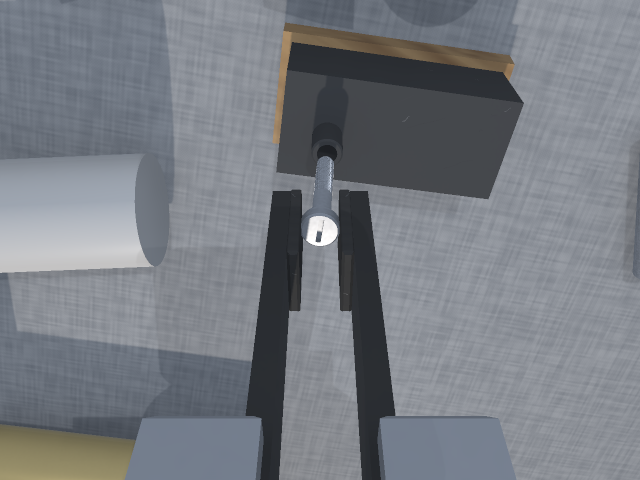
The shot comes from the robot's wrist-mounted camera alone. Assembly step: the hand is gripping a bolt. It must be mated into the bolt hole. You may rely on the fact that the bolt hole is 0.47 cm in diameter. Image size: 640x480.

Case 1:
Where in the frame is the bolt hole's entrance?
(327, 154)
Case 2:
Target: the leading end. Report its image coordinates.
(325, 163)
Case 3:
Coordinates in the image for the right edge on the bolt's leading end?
(334, 163)
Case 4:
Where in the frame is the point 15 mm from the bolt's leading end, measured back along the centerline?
(322, 195)
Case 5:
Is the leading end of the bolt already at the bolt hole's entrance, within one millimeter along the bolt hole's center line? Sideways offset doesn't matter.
yes
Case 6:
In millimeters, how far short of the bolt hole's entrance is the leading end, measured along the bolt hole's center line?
0 mm
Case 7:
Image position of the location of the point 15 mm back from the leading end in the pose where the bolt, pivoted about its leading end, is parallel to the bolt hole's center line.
(325, 198)
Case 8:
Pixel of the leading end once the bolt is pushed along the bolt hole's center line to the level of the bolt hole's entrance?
(325, 163)
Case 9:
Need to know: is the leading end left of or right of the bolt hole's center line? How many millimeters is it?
0 mm
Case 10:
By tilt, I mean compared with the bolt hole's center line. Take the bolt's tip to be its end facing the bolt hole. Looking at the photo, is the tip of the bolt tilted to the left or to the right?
To the right.
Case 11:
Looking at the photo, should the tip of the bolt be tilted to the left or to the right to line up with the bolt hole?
To the left.
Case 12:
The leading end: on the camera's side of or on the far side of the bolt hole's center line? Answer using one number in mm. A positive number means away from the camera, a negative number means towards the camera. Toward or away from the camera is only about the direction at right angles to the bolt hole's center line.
2
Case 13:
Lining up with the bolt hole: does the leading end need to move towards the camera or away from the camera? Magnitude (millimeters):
2 mm towards
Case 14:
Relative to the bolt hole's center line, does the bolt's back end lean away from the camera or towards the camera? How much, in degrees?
2° towards
